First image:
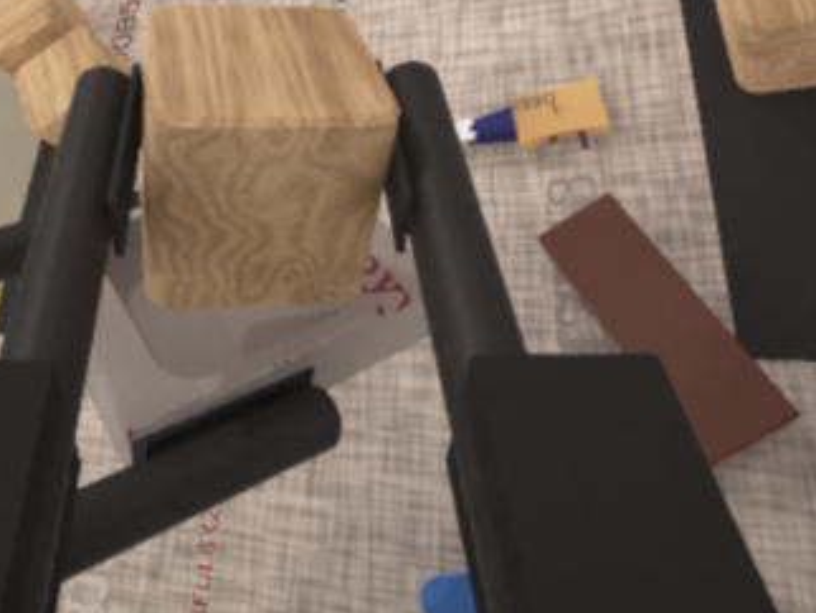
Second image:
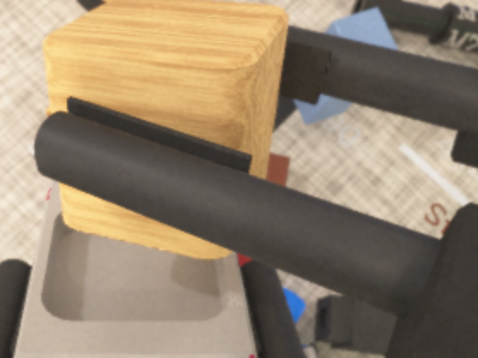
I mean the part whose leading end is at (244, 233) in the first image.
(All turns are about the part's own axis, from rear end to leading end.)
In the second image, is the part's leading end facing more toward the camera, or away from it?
away

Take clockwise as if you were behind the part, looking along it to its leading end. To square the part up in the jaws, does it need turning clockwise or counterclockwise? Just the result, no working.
clockwise

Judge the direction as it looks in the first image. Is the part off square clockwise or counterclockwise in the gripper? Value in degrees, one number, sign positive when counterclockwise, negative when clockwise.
+8

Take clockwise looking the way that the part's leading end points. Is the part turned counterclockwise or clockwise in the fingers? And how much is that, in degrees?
counterclockwise, 8 degrees

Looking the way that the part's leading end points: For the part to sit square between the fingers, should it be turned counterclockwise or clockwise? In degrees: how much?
clockwise, 8 degrees
